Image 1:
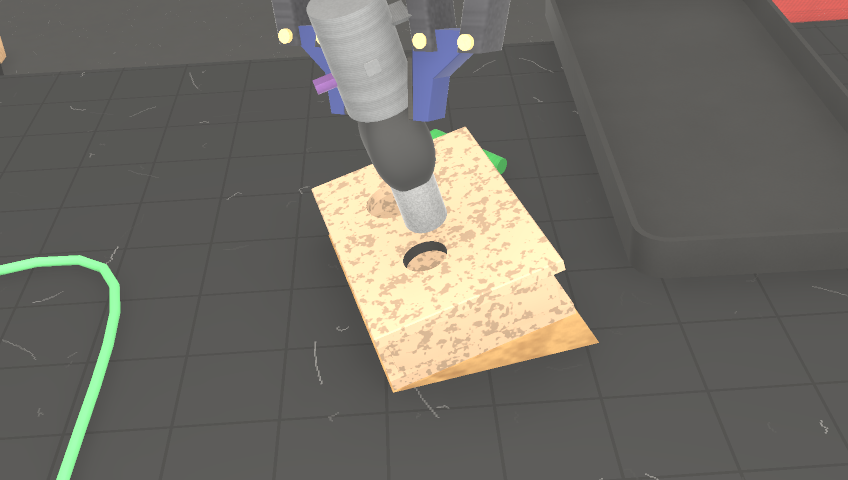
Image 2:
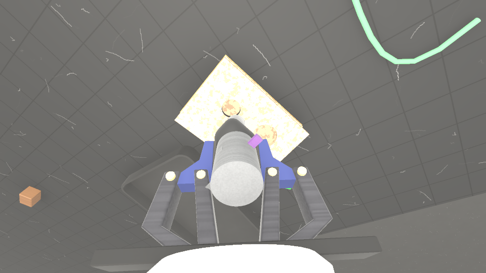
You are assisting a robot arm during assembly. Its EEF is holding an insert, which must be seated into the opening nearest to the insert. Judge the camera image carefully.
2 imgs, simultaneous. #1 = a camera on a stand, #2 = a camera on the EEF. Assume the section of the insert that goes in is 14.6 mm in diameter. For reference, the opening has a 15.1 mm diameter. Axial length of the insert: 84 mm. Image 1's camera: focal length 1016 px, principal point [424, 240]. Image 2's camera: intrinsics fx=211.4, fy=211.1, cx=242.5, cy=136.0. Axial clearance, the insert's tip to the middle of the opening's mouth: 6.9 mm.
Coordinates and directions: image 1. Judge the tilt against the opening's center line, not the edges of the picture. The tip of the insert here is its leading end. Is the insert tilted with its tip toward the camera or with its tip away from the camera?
It's tilted 2° with its tip away from the camera.

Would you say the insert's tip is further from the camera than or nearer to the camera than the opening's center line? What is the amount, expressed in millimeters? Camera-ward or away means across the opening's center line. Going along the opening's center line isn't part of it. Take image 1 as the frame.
9.8 mm further

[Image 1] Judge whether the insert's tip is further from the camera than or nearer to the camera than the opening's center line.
Further

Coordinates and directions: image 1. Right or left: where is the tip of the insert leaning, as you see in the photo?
right
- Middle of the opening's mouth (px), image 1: [425, 256]
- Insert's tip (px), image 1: [426, 219]
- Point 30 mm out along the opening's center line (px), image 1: [400, 184]
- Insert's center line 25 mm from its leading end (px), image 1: [404, 160]
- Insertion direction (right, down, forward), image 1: [0.26, 0.76, 0.60]
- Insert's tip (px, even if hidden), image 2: [235, 123]
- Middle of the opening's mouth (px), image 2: [231, 108]
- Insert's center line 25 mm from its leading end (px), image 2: [235, 134]
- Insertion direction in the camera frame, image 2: [-0.04, -0.40, 0.92]
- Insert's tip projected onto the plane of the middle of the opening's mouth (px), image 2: [235, 120]
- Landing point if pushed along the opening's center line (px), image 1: [431, 234]
